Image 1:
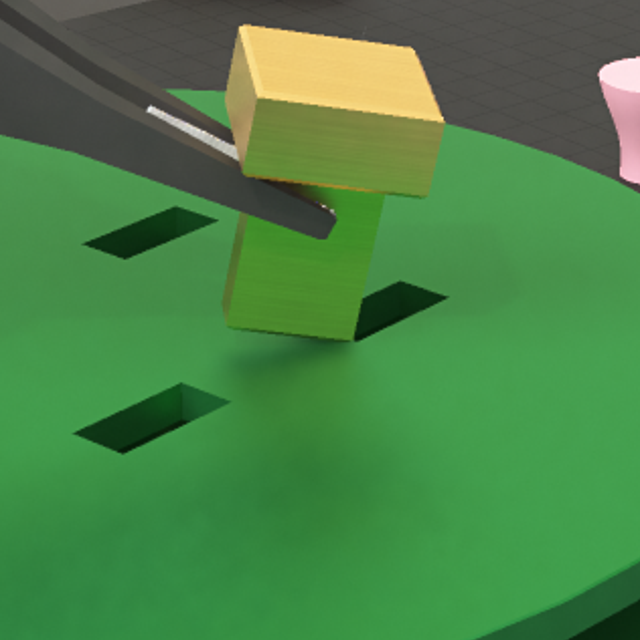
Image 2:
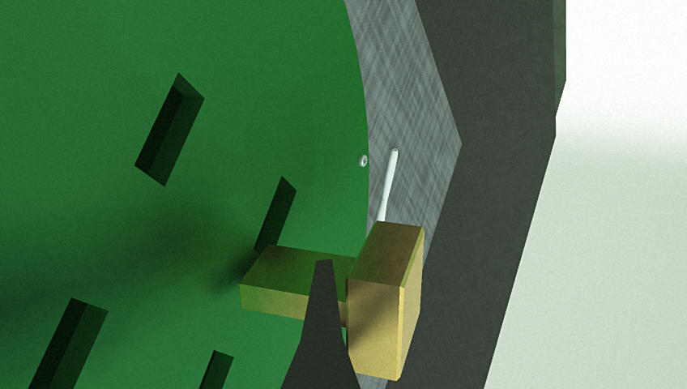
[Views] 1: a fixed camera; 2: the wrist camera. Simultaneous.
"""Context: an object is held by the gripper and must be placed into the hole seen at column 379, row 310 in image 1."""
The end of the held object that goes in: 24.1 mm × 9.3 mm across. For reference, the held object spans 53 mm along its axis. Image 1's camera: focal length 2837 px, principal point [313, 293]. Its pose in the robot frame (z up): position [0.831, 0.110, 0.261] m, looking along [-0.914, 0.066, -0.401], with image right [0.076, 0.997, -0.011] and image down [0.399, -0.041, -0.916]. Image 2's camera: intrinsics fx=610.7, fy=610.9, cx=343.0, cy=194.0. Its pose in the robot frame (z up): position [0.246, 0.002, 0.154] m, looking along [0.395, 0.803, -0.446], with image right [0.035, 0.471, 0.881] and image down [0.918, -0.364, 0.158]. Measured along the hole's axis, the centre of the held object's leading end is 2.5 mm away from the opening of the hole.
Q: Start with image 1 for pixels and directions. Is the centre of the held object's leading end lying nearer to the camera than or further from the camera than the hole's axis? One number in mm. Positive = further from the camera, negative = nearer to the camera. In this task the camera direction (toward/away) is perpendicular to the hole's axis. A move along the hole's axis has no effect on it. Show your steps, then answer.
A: Image 1: tip at [285, 327], hole at [379, 310]
Image 2: tip at [253, 274], hole at [276, 218]
Let g be the gap along the axis, d the offset away from image 1's camera, and s the offset to the right in image 1
s ≈ -17.7 mm
In image 1 it looks -3.2 mm out along the axis: 0.91 g + 0.41 d + 0.01 s = -3.2
In image 2 it looks 19.4 mm across the axis (down is positive): -0.9 d - 0.43 s = 19.4
Solving: g = 2.6 mm, d = -13.1 mm
=> -13.1

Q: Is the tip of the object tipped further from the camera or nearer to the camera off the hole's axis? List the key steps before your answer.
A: If it were straight, the object would be seen about 66° from end-on
It's seen about 64° from end-on
Its back end leans 66 - 64 = 2° nearer to the camera, so its tip points further from the camera
=> further

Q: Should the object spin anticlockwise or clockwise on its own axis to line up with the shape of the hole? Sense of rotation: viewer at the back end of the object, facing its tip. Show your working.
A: Across its tip, its midline runs from [228, 320] to [341, 334]
Matched to the hole, that would run from [246, 339] to [323, 315]
So it's rolled about 41° clockwise
=> anticlockwise

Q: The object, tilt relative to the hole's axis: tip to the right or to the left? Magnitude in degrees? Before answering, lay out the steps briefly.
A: Tip at [285, 327]
50 mm back along its center line: [337, 83]
If it were straight, that would be at [281, 76]
The difference has a component of 55.9 px to the right
At about 5.56 px/mm, that's 55.9 / 5.56 = 10.1 mm
Its back end leans asin(10.1 / 50) = 12° that way, so its tip points to the left
=> left, 12 degrees
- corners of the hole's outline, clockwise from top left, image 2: [281, 175], [297, 190], [270, 261], [253, 249]
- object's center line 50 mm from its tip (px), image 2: [403, 299]
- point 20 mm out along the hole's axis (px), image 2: [326, 229]
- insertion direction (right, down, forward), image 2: [-0.88, -0.16, 0.45]
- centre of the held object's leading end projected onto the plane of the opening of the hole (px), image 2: [247, 272]
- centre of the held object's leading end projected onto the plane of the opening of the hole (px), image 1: [285, 339]
